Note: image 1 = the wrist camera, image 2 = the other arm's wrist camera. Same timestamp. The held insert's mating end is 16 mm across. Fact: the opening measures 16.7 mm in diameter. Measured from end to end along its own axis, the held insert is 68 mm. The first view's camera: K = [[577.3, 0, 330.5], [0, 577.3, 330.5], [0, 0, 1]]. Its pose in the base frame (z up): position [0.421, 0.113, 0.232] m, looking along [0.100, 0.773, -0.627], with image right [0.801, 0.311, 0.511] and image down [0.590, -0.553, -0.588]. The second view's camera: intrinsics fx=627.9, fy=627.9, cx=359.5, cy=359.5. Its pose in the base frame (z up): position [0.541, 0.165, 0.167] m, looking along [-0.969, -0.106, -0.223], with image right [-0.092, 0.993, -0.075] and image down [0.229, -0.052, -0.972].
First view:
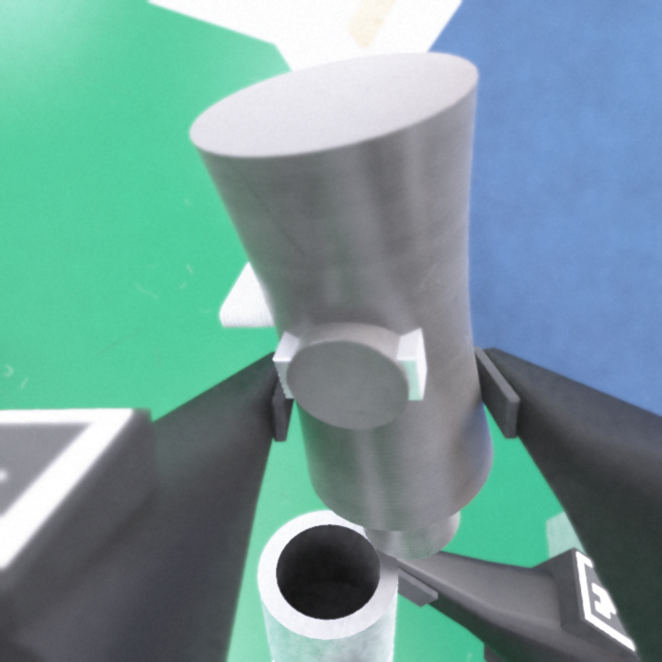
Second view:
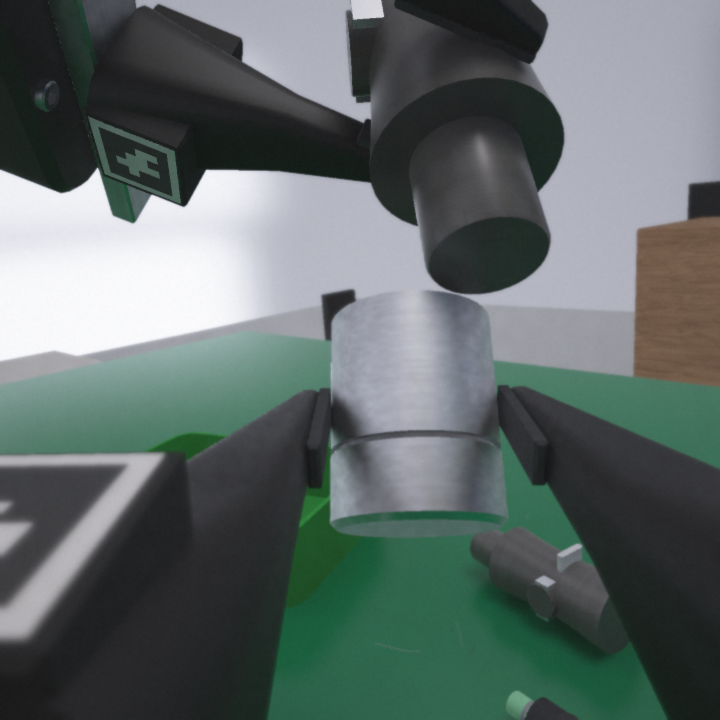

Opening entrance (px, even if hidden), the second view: [409, 326]
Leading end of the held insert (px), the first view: [410, 516]
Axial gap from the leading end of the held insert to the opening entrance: 3.8 mm
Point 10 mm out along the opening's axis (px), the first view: [326, 529]
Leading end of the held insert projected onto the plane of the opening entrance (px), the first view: [409, 531]
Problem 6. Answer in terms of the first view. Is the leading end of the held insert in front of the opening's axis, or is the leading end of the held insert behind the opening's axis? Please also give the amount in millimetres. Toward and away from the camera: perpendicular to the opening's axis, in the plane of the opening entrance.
Behind, 7.7 mm
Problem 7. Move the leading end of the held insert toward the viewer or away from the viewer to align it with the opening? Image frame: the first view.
Toward
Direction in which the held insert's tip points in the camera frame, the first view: [0.19, 0.78, 0.60]
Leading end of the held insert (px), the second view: [488, 258]
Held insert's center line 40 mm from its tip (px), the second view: [441, 62]
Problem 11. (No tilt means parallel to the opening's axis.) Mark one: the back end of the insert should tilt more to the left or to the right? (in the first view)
right
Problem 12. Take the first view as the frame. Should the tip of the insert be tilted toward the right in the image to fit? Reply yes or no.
no
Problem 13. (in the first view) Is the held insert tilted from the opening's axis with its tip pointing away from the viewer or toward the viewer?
Away
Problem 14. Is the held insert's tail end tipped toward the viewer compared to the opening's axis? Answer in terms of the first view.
Yes
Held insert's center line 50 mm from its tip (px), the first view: [360, 258]
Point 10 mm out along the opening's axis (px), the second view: [407, 264]
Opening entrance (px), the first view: [328, 568]
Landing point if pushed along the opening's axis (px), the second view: [491, 285]
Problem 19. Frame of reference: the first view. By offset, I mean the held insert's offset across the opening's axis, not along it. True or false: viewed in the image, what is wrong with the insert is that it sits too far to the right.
True
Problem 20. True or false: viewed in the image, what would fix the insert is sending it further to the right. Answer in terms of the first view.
False
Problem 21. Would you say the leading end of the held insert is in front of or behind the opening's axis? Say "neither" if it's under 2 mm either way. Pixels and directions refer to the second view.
In front
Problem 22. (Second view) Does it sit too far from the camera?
No.
